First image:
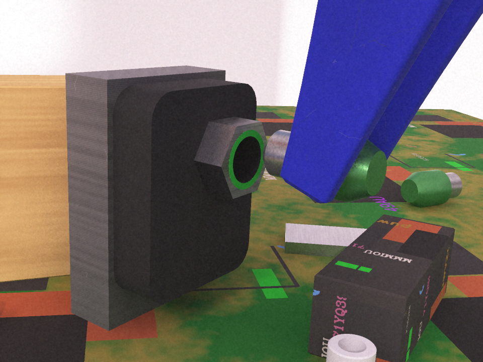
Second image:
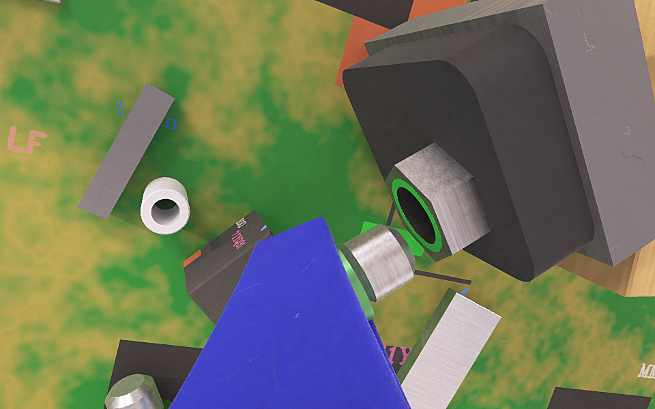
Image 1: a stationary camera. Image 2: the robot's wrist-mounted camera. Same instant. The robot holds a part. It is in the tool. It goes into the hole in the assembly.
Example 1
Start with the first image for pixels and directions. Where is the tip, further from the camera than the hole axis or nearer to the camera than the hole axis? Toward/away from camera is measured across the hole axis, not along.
Further
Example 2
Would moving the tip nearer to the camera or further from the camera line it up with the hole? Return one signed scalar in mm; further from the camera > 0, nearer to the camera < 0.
-2.5
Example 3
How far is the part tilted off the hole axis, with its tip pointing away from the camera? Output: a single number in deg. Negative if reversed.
1
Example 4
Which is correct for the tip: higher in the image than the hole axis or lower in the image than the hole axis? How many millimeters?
Higher, 4.1 mm
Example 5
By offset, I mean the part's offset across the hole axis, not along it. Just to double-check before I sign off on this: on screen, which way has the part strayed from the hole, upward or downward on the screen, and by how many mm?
Upward, 4.1 mm
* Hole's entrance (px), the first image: (247, 159)
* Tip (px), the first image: (272, 151)
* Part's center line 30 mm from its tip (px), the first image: (356, 169)
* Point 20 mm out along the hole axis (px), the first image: (300, 171)
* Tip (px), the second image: (402, 247)
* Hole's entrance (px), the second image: (415, 215)
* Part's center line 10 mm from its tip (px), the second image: (365, 269)
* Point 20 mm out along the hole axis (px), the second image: (342, 258)
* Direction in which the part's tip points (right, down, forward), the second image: [0.86, -0.48, 0.18]
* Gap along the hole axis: 7.1 mm
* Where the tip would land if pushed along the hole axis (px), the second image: (428, 231)
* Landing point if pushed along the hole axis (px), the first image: (254, 148)
